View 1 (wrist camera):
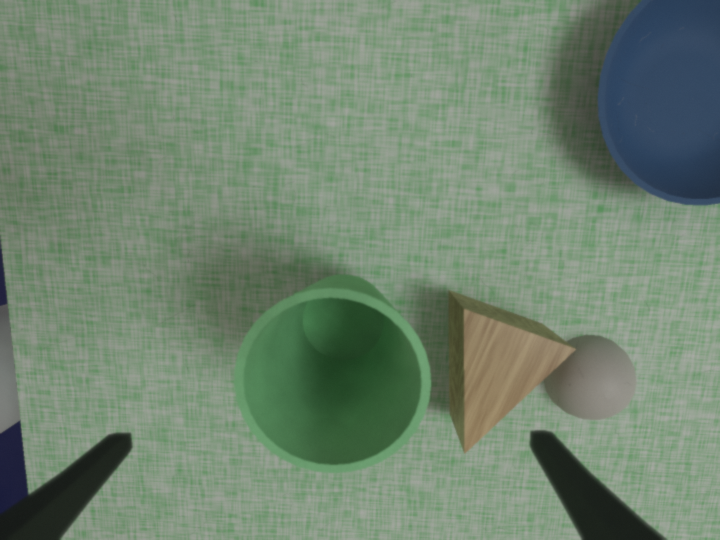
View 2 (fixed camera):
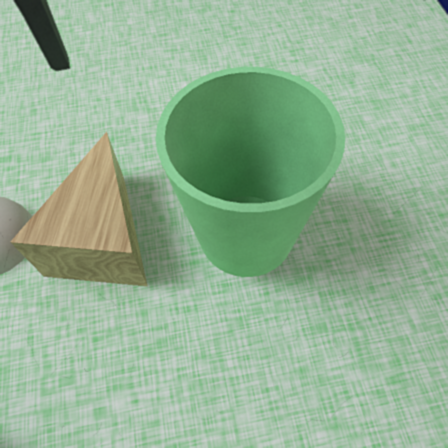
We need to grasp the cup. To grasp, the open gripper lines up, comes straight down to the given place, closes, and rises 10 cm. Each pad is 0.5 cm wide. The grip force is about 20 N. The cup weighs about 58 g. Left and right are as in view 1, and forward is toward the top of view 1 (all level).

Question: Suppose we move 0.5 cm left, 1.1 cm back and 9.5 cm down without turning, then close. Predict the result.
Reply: It's held firmly, and lifts cleanly.
